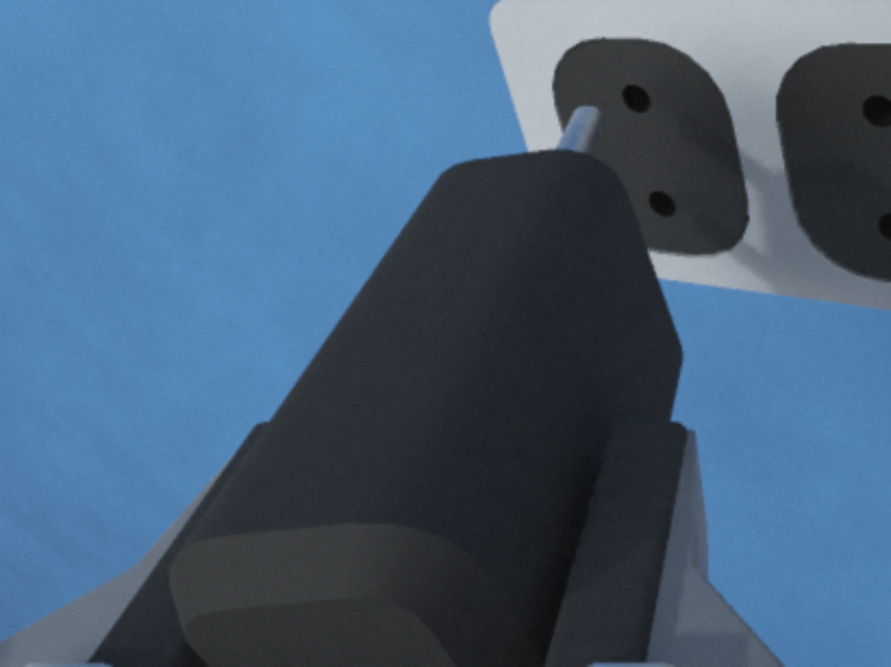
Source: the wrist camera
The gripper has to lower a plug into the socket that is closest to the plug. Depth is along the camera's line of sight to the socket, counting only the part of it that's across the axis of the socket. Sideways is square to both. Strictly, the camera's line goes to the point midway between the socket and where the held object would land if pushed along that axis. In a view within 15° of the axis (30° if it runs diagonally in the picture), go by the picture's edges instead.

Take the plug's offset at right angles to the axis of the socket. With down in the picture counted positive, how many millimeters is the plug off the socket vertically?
-2 mm

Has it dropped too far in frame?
No

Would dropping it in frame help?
Yes

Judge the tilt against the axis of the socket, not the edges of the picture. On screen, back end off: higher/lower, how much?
Lower, 15.8°

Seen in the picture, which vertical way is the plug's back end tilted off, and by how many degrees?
Down, 15.8°

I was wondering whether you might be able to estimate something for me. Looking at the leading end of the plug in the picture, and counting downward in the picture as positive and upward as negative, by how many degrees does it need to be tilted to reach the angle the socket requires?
+15.8°

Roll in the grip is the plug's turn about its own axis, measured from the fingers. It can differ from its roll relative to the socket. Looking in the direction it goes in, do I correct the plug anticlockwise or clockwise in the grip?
clockwise

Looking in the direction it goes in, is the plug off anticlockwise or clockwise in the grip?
anticlockwise

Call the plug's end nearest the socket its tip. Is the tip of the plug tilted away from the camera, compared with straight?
Yes

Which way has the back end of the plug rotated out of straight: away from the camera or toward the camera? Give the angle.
Toward the camera, 10.6°

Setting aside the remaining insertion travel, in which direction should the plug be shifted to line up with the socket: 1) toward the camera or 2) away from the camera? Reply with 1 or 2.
2

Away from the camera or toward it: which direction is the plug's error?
Toward the camera.
